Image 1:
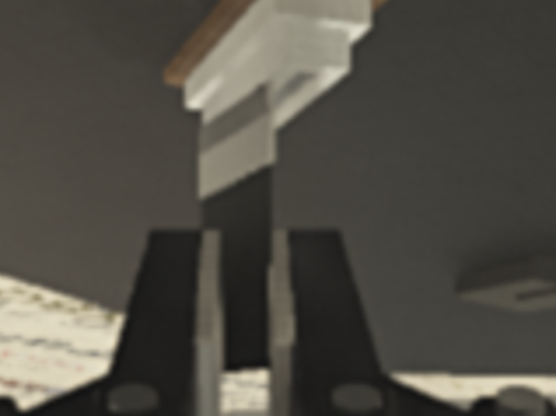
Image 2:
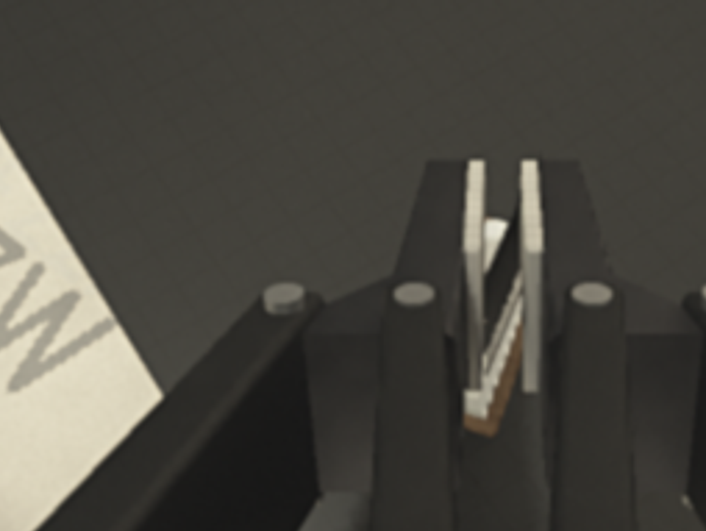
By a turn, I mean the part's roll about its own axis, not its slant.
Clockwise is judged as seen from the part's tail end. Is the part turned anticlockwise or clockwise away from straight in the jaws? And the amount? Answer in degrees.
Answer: Clockwise, 20°

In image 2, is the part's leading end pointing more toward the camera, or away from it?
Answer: Away

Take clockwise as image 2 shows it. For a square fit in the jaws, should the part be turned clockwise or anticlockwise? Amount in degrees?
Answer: Anticlockwise, 20°
